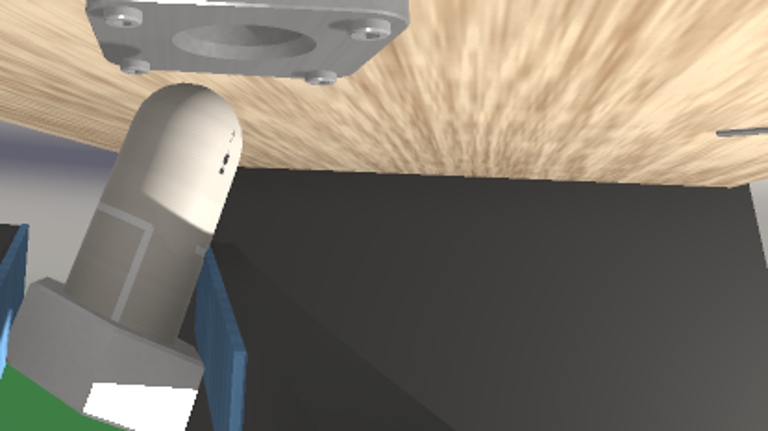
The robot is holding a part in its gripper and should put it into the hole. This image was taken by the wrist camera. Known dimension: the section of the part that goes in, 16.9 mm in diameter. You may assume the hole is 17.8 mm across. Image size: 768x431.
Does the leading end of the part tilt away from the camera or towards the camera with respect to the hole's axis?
Away
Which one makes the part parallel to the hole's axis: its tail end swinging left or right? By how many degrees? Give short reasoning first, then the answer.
Leading end at (204, 89)
30 mm back along its center line: (130, 284)
If it were straight, that would be at (197, 302)
The difference has a component of 67.8 px left
At about 7.16 px/mm, that's 67.8 / 7.16 = 9.5 mm
Its tail end leans asin(9.5 / 30) = 18° that way, so its leading end points right
Final answer: Right, 18°
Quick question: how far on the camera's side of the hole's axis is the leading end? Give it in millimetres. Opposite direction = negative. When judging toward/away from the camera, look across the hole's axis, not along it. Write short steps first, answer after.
Leading end at (204, 89), hole at (242, 43)
Gap along the axis ≈ 6.8 mm
Pushed straight in, it lands at (206, 46)
Its miss has a component of 3.8 px away from the camera
Scale that way ≈ 1.58 px/mm
Offset = 3.8 / 1.58 = 2.4 mm
Final answer: -2.4
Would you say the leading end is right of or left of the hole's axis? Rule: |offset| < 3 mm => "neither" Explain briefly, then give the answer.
Leading end at (204, 89), hole at (242, 43)
Gap along the axis ≈ 6.8 mm
Pushed straight in, it lands at (206, 46)
Its miss has a component of 36.7 px left
Scale that way ≈ 6.54 px/mm
Offset = 36.7 / 6.54 = 5.6 mm
Final answer: Left
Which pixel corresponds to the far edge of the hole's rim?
(241, 57)
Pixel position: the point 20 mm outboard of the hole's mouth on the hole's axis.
(240, 179)
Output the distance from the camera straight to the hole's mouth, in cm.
10.9 cm
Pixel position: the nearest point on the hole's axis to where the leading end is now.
(242, 87)
